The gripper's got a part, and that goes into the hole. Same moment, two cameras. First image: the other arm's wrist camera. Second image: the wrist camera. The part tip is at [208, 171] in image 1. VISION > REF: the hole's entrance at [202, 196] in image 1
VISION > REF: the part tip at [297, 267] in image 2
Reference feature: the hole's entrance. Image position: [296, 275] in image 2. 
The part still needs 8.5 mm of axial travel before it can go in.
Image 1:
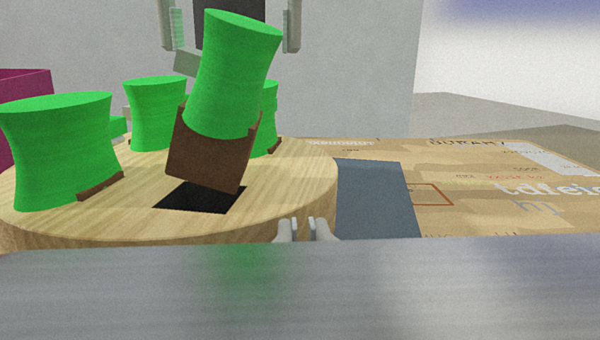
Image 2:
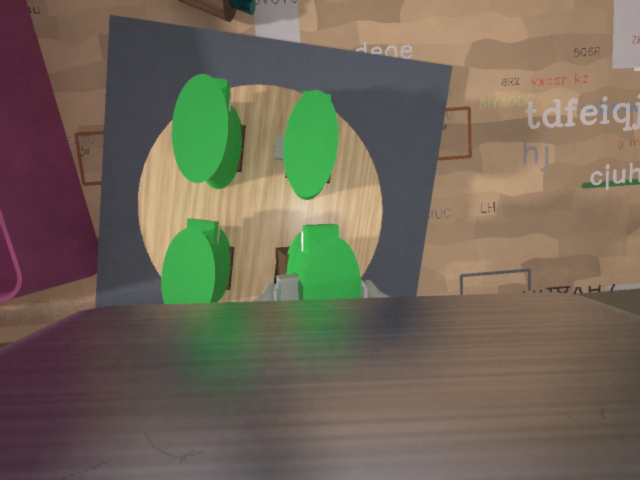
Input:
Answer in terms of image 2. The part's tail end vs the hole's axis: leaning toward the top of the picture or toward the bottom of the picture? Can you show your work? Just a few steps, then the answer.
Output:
Leading end at [297, 267]
50 mm back along its center line: [322, 288]
If it were straight, that would be at [294, 284]
The difference has a component of 4.5 px toward the bottom of the picture
At about 1.9 px/mm, that's 4.5 / 1.9 = 2.4 mm
Its tail end leans asin(2.4 / 50) = 3° that way, so its leading end points toward the top of the picture
Answer: Down
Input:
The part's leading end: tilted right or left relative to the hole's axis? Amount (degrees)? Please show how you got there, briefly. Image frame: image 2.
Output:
Leading end at [297, 267]
50 mm back along its center line: [322, 288]
If it were straight, that would be at [294, 284]
The difference has a component of 28.1 px right
At about 1.94 px/mm, that's 28.1 / 1.94 = 14.5 mm
Its tail end leans asin(14.5 / 50) = 17° that way, so its leading end points left
Answer: 17 degrees left
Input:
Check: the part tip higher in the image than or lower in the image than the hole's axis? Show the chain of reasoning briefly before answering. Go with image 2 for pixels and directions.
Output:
Leading end at [297, 267], hole at [296, 275]
Gap along the axis ≈ 8.5 mm
Pushed straight in, it lands at [297, 265]
Its miss has a component of 10.6 px toward the top of the picture
Scale that way ≈ 1.39 px/mm
Offset = 10.6 / 1.39 = 7.6 mm
Answer: Higher
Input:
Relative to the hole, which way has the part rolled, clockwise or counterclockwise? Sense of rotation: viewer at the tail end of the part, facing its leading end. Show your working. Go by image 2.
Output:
Across its leading end, its midline runs from [297, 246] to [298, 287]
Matched to the hole, that would run from [299, 246] to [295, 287]
So it's rolled about 8° counterclockwise
Answer: Counterclockwise
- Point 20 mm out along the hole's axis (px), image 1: [200, 151]
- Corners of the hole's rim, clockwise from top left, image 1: [150, 208], [184, 180], [247, 186], [225, 214]
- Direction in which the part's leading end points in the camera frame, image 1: [-0.31, 0.88, 0.36]
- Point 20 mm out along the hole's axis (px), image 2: [295, 282]
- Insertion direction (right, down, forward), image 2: [-0.04, -0.10, 0.99]
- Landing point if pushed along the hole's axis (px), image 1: [209, 189]
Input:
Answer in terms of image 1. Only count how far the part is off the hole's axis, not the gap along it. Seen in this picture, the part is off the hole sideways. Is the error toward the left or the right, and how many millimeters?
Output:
Toward the right, 3.1 mm
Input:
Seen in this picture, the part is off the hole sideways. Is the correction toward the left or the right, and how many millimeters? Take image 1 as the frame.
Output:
Toward the left, 3.1 mm
